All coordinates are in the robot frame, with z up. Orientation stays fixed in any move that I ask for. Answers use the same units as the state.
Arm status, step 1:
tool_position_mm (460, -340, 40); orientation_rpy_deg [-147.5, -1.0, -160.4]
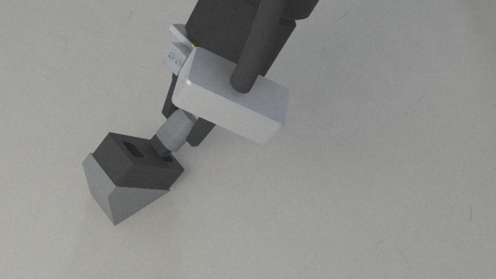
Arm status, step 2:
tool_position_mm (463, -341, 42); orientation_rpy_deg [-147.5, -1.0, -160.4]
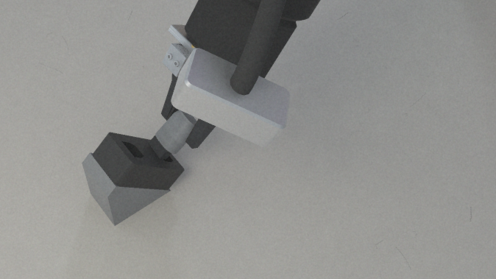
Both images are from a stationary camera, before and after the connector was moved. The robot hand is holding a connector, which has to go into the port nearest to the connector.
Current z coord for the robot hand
42
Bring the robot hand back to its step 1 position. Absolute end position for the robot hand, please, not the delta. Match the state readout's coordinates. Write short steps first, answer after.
Now at (463, -341, 42)
Move by (-3, 1, -2)
x: 463 - 3 = 460
y: -341 + 1 = -340
z: 42 - 2 = 40
So: (460, -340, 40)
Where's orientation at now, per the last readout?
[-147.5, -1.0, -160.4]
